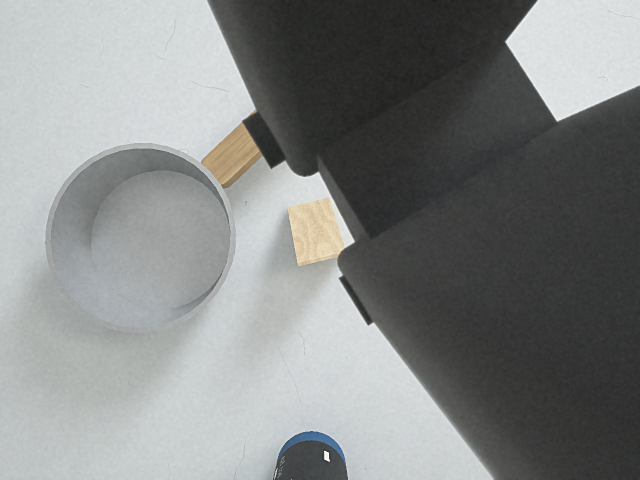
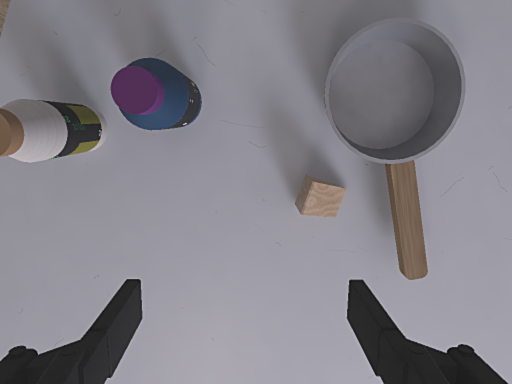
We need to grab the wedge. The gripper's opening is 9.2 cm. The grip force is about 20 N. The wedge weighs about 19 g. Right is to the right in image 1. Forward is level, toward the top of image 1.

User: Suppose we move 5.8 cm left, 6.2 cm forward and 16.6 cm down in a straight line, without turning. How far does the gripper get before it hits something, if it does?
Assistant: All the way
